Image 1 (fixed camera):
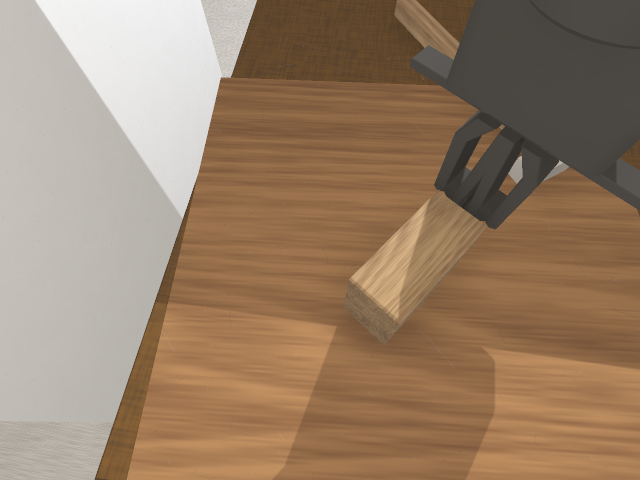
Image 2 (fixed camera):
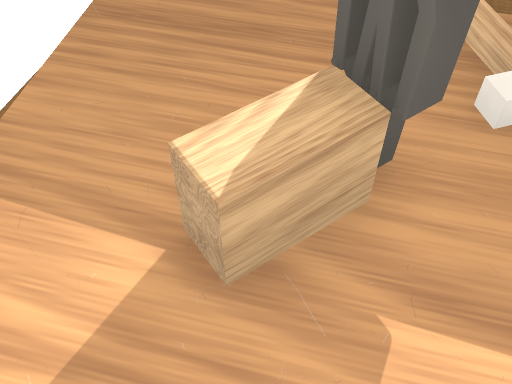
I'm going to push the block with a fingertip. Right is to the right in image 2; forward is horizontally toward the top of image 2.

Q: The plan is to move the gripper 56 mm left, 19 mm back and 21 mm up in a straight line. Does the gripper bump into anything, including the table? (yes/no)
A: yes
